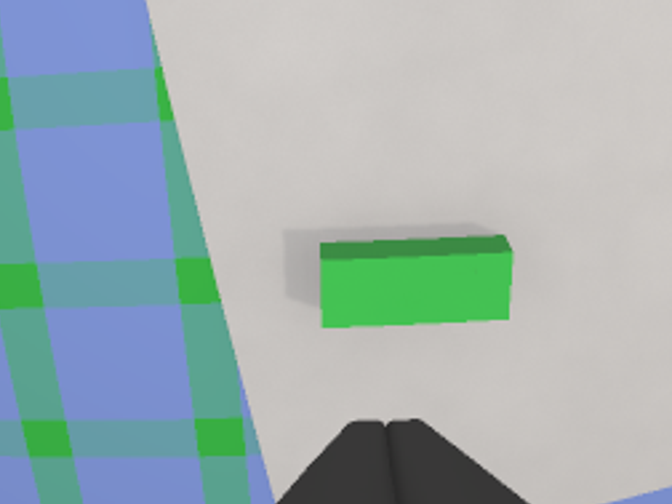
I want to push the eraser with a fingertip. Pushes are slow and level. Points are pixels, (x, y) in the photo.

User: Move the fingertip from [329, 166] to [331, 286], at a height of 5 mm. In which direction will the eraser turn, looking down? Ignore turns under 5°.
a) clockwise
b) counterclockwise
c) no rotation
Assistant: b
